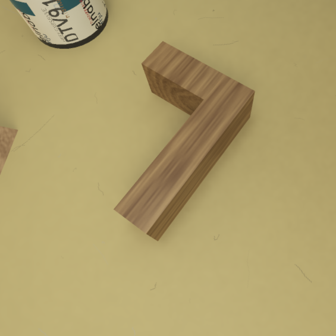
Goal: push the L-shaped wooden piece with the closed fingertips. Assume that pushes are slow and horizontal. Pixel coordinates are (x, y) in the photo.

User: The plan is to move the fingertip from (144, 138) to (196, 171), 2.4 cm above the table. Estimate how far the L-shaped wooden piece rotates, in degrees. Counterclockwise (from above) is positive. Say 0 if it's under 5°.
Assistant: 32
